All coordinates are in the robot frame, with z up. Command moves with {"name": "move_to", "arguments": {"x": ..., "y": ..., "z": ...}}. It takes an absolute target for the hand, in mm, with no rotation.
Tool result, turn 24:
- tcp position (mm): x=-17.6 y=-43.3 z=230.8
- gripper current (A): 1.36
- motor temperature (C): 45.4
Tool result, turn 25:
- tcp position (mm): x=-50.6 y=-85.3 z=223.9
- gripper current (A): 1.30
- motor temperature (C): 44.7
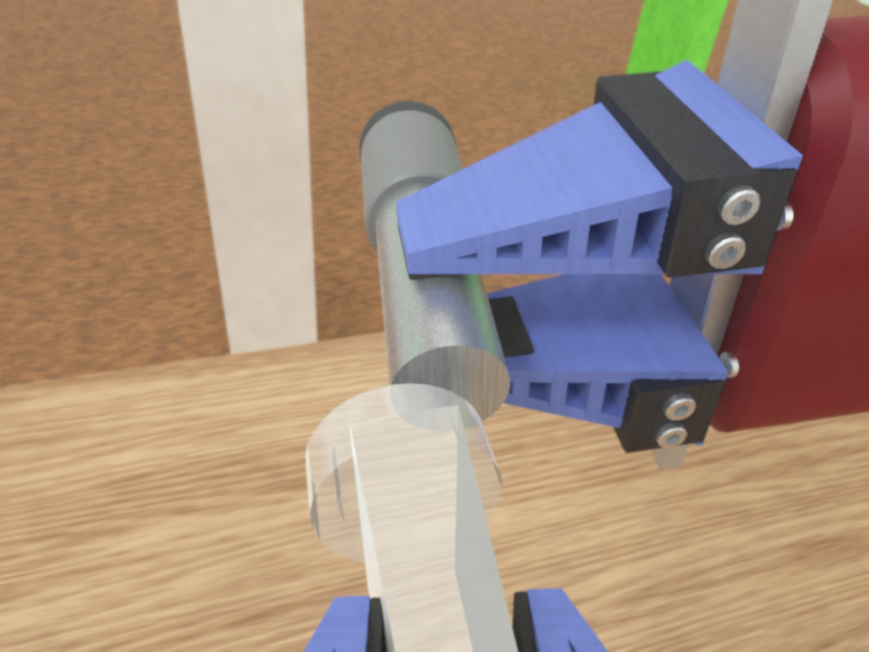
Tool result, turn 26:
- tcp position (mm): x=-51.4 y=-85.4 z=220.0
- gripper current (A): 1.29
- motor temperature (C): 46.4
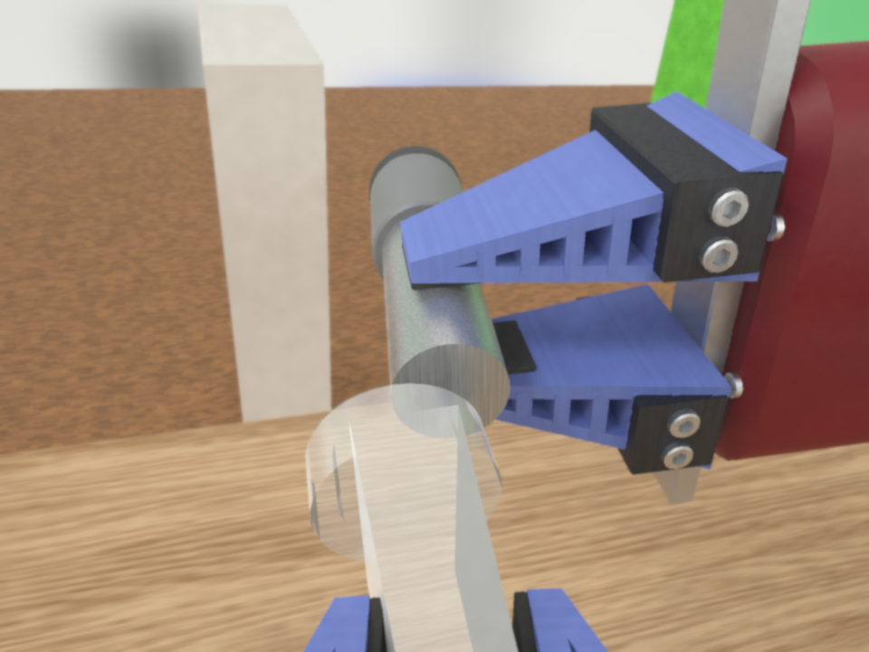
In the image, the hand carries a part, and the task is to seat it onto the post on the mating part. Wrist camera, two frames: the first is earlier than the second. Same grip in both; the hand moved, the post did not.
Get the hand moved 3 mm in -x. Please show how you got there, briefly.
Now at x=-51.4 y=-85.4 z=220.0
Move by x=-3.0 y=0.0 z=0.0
x: -51.4 - 3.0 = -54.4
y: -85.4 + 0.0 = -85.4
z: 220.0 + 0.0 = 220.0
Answer: {"name": "move_to", "arguments": {"x": -54.4, "y": -85.4, "z": 220.0}}
